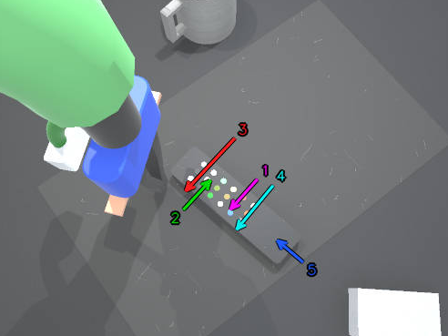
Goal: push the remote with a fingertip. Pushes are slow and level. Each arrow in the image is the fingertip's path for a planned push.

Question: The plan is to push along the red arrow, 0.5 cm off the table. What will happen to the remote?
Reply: It slides, and turns counterclockwise by about 30° (seen from above).
